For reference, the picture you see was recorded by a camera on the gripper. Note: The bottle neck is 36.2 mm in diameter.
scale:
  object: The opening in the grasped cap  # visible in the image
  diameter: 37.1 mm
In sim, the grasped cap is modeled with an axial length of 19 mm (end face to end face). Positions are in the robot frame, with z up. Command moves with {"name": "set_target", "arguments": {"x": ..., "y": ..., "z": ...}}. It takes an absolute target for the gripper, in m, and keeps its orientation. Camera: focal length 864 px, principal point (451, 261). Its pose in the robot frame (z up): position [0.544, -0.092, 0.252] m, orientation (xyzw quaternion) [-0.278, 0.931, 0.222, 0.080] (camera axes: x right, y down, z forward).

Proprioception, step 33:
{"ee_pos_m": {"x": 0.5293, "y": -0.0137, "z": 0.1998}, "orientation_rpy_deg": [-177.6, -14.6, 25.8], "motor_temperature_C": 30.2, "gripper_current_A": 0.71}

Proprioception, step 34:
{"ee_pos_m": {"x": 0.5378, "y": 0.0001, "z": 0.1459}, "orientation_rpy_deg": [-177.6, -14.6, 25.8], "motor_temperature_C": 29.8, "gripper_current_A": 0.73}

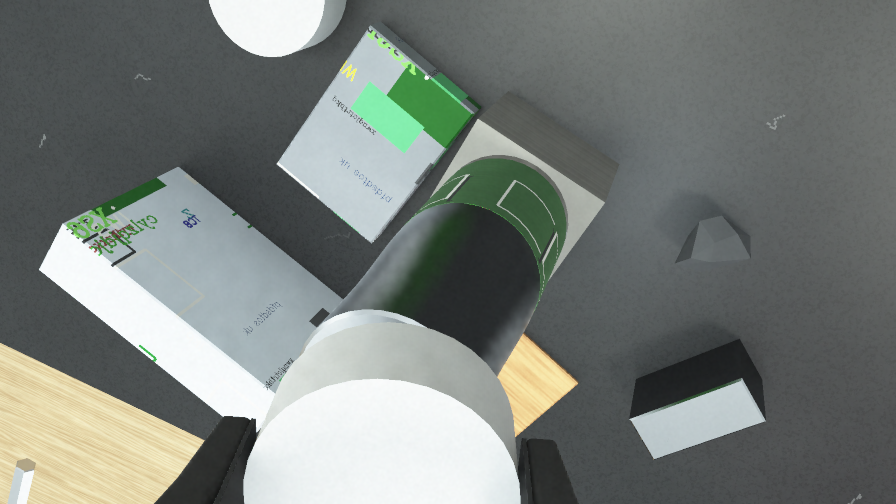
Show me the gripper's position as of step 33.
{"x": 0.5293, "y": -0.0137, "z": 0.1998}
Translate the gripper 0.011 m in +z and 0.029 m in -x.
{"name": "set_target", "arguments": {"x": 0.5088, "y": 0.0001, "z": 0.1569}}
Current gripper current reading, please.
0.73 A
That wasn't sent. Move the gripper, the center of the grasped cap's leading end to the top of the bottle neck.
{"name": "set_target", "arguments": {"x": 0.5426, "y": 0.0082, "z": 0.1289}}
